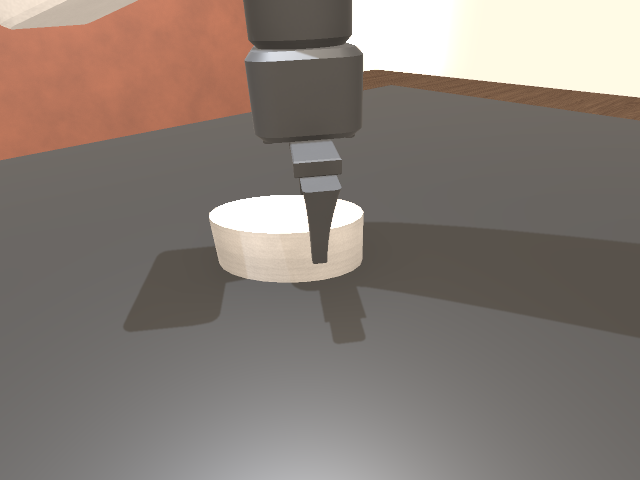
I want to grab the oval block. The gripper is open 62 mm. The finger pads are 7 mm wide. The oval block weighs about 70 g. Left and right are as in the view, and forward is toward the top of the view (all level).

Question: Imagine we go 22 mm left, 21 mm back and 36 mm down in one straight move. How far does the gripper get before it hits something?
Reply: About 18 mm
